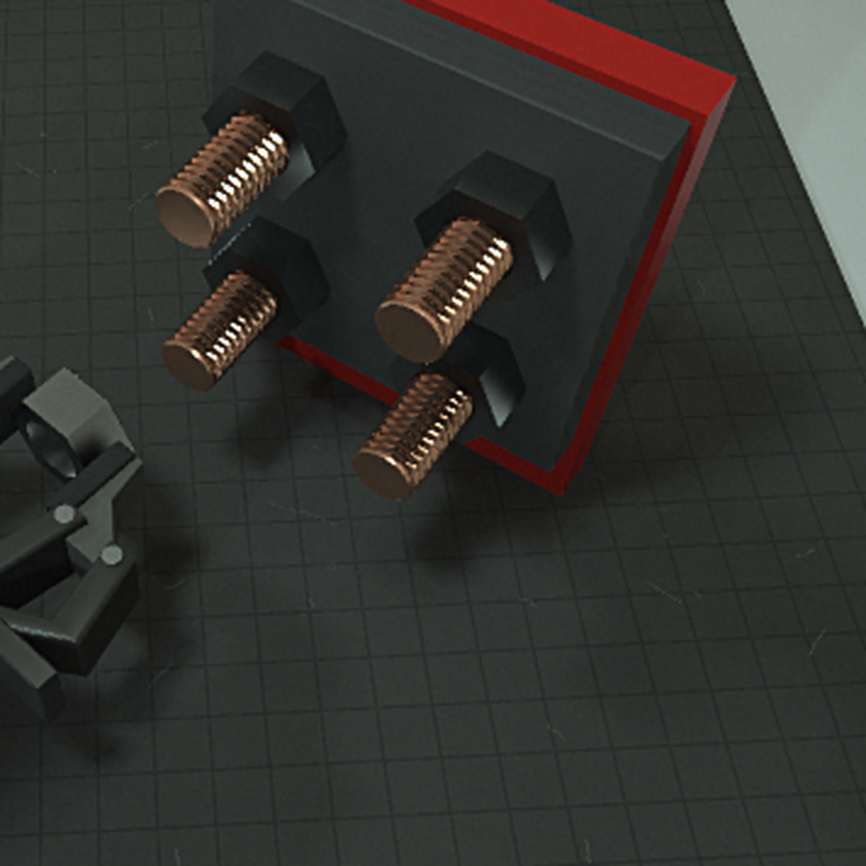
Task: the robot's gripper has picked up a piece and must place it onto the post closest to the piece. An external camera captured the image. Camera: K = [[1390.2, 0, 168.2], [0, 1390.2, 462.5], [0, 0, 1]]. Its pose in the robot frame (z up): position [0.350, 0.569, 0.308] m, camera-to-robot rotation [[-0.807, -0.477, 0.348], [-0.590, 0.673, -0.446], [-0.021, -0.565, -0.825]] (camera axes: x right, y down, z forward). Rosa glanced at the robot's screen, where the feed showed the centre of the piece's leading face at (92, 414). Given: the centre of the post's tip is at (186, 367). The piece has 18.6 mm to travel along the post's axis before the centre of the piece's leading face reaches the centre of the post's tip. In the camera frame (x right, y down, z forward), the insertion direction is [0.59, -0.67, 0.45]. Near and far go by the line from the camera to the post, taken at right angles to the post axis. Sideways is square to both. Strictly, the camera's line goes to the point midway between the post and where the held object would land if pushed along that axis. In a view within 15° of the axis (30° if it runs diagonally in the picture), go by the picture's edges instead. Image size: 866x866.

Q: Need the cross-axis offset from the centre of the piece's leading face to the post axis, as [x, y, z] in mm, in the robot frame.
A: [-14.4, 0.0, 9.5]
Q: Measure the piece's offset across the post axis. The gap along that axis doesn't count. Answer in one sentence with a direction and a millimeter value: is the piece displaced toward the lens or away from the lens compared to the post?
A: It is displaced 14.8 mm away from the lens.
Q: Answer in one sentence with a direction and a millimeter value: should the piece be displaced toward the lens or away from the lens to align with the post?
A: It should be displaced 14.8 mm toward the lens.
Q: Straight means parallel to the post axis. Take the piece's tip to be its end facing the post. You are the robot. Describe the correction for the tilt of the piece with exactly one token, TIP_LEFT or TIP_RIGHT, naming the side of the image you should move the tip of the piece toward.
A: TIP_LEFT
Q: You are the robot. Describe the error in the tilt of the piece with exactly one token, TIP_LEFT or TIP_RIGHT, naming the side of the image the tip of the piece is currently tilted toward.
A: TIP_RIGHT
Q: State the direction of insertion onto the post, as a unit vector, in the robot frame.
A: [0.00, -1.00, 0.00]
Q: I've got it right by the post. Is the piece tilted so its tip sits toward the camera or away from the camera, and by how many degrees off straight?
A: Tip toward the camera, 6°
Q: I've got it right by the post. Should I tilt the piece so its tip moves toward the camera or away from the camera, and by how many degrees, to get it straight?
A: Tip away from the camera, 6°
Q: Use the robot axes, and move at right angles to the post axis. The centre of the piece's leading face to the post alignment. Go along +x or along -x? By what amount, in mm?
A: 14.4 mm -x
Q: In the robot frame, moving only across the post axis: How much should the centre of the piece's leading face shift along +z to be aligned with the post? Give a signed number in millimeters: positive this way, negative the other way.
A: +9.5
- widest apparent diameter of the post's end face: 61 px
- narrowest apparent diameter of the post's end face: 30 px
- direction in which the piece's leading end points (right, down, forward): [0.70, -0.62, 0.35]
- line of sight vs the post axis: 60°
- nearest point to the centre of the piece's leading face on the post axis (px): (139, 419)
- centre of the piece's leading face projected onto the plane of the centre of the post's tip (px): (138, 365)
